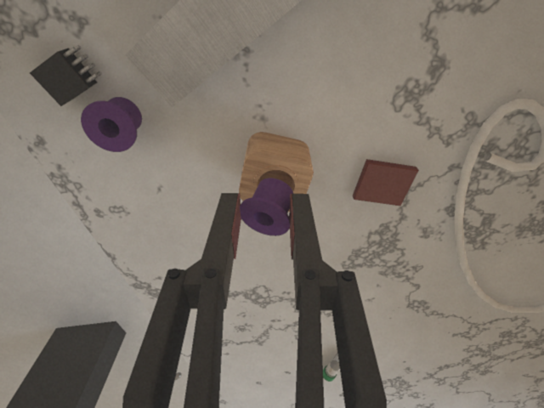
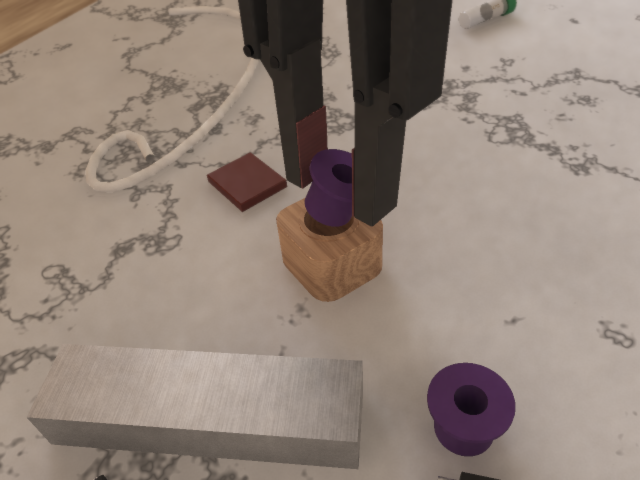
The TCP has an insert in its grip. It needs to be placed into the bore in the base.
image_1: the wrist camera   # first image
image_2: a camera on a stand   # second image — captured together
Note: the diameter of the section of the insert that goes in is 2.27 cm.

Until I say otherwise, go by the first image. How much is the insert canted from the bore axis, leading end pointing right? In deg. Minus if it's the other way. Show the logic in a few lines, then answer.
Leading end at (275, 192)
20 mm back along its center line: (264, 216)
If it were straight, that would be at (275, 212)
The difference has a component of 11.3 px left
At about 1.79 px/mm, that's 11.3 / 1.79 = 6.3 mm
Its back end leans asin(6.3 / 20) = 18° that way, so its leading end points right
Answer: 18
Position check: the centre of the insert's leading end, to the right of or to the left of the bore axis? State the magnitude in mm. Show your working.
Leading end at (275, 192), bore at (276, 186)
Gap along the axis ≈ 6.5 mm
Pushed straight in, it lands at (276, 186)
Its miss has a component of 0.0 px right
Scale that way ≈ 1.61 px/mm
Offset = 0.0 / 1.61 = 0.0 mm
Answer: 0.0 mm
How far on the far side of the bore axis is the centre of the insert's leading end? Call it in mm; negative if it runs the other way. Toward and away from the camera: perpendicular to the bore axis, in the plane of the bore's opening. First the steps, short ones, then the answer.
The first image: leading end at (275, 192), bore at (276, 186)
The second image: leading end at (328, 207), bore at (329, 218)
Let g be the gap along the axis, d the offset away from the first image's camera, and s the offset to the right in the first image
s ≈ 0.0 mm
In the first image it looks 3.6 mm out along the axis: 0.55 g + 0.84 d = 3.6
In the second image it looks 0.0 mm across the axis (right is positive): 0.69 d - 0.72 s = 0.0
Solving: g = 6.5 mm, d = 0.0 mm
Answer: 0.0
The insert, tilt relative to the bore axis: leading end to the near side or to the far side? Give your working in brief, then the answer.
Leading end at (275, 192)
20 mm back along its center line: (264, 216)
If it were straight, that would be at (275, 212)
The difference has a component of 6.2 px to the far side
At about 1.4 px/mm, that's 6.2 / 1.4 = 4.4 mm
Its back end leans asin(4.4 / 20) = 13° that way, so its leading end points to the near side
Answer: near side
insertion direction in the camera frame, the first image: [0.01, -0.59, 0.80]
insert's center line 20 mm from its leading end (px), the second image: (343, 176)
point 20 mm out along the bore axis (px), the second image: (326, 184)
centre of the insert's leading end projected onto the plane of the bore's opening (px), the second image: (329, 218)
